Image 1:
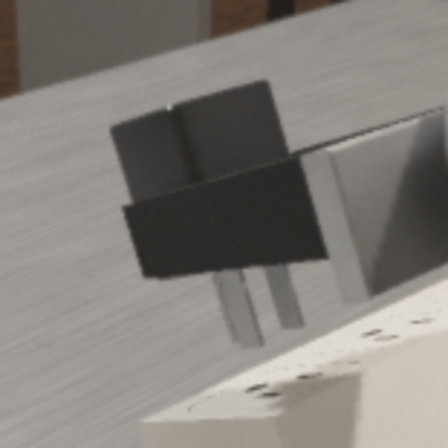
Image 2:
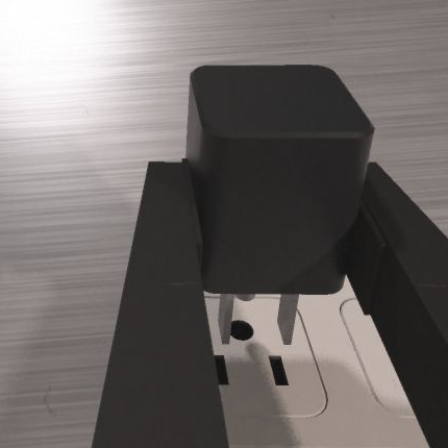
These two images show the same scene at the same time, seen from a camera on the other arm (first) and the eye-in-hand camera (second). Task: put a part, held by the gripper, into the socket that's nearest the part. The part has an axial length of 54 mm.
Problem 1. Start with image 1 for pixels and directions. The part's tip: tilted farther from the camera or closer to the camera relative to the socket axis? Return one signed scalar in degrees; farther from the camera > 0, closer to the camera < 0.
0

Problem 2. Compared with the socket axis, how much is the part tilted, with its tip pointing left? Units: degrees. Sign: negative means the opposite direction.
0

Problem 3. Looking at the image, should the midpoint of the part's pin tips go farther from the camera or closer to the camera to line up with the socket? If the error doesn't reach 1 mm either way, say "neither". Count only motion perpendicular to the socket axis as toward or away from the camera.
neither

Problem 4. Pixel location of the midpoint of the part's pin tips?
x=258, y=340

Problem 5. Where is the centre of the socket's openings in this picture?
x=272, y=386

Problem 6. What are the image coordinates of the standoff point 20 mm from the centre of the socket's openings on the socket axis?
x=247, y=301

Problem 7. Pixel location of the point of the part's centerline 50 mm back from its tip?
x=193, y=122

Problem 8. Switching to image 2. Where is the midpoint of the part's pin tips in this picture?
x=249, y=315

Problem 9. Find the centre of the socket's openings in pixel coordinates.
x=245, y=350

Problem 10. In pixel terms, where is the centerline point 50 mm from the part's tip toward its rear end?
x=272, y=115

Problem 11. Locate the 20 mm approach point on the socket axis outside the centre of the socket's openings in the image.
x=252, y=283

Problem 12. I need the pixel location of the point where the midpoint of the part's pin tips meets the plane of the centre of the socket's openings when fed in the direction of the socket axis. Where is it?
x=244, y=350

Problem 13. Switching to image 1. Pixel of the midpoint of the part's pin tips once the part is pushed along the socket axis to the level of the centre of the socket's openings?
x=272, y=386

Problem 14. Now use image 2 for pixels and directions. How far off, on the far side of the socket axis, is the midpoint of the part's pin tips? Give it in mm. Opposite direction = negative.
0.0
